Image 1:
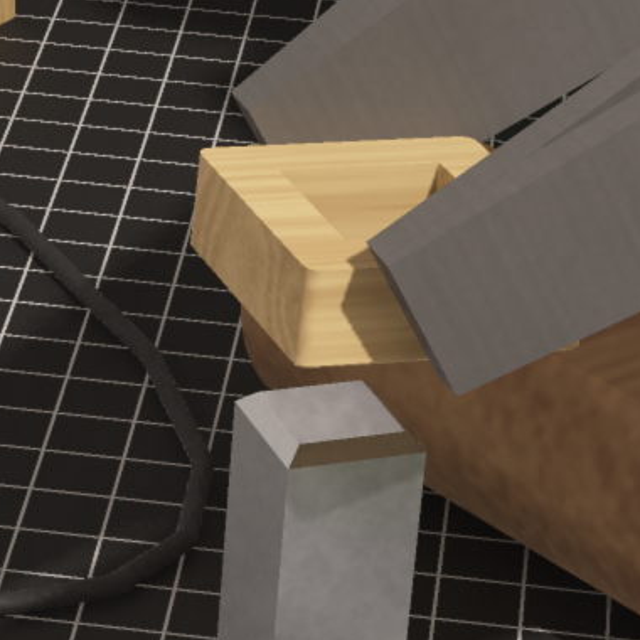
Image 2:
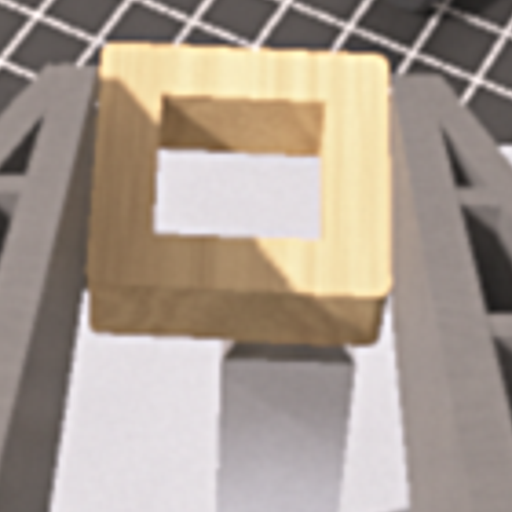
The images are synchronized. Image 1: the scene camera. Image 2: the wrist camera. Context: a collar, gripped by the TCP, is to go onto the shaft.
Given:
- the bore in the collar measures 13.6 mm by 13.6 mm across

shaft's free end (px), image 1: [331, 411]
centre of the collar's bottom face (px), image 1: [381, 296]
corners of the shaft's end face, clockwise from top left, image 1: [257, 392], [361, 380], [405, 431], [299, 444]
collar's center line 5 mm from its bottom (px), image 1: [389, 236]
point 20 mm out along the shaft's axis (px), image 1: [351, 182]
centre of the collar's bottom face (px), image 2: [237, 220]
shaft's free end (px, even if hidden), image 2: [289, 296]
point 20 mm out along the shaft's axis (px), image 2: [300, 155]
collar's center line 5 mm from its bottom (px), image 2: [240, 186]
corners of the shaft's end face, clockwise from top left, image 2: [239, 253], [341, 256], [341, 341], [236, 338]
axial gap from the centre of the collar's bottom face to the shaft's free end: 12.5 mm
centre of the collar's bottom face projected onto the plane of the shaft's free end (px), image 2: [233, 305]
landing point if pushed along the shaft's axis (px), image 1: [367, 438]
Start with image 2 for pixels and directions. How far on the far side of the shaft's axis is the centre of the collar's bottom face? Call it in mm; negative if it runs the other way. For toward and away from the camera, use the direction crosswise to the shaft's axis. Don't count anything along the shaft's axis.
-1.3
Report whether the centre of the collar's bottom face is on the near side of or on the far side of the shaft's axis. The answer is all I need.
near side
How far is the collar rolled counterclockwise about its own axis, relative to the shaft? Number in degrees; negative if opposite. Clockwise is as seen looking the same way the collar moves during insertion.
0
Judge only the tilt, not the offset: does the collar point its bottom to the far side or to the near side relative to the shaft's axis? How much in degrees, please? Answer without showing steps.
far side, 3 deg
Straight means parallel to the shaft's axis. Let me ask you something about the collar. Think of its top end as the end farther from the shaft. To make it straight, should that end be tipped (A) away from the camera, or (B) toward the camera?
A
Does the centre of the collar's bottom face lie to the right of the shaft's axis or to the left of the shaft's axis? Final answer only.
left
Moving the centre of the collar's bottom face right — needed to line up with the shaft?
yes
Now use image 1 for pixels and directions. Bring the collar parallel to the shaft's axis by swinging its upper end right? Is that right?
no
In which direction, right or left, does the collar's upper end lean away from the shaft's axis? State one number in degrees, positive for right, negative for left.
2
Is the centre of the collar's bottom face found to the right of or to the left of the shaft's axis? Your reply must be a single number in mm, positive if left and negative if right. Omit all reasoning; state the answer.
-3.1
